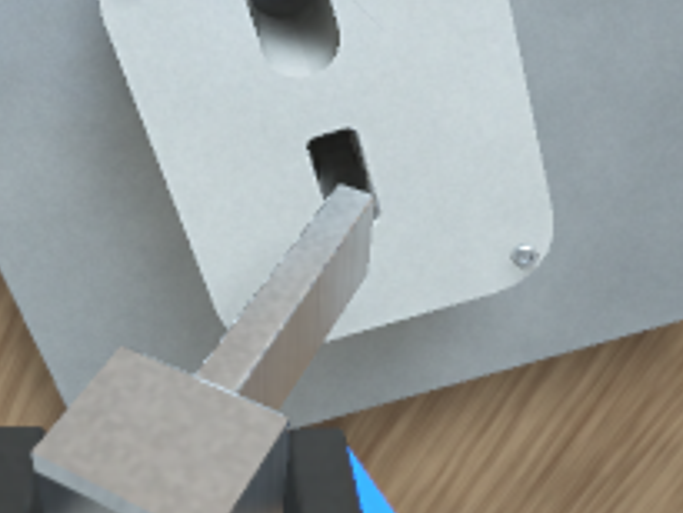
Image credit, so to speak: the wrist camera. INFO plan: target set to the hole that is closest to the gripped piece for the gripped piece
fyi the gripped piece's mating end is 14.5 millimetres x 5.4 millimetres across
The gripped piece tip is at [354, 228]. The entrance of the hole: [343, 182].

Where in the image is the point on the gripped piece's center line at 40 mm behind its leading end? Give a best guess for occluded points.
[205, 440]

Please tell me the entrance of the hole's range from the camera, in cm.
16.1 cm

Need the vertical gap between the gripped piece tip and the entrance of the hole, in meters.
0.0160 m

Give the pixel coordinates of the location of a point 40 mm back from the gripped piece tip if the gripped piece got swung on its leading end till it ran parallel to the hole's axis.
[418, 421]

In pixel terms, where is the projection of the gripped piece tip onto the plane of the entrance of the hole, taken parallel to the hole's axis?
[337, 175]

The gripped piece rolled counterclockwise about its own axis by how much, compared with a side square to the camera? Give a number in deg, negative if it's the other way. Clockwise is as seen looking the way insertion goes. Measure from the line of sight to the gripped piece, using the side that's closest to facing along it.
22

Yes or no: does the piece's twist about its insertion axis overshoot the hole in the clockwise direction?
Yes

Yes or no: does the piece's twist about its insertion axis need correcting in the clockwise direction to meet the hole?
No

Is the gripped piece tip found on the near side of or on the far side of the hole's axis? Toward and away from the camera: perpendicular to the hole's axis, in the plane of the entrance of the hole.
near side

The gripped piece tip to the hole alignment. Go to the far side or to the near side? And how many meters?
far side, 0.0015 m

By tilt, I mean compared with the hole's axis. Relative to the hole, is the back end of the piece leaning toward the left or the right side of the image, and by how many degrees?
Toward the left side, 35 degrees
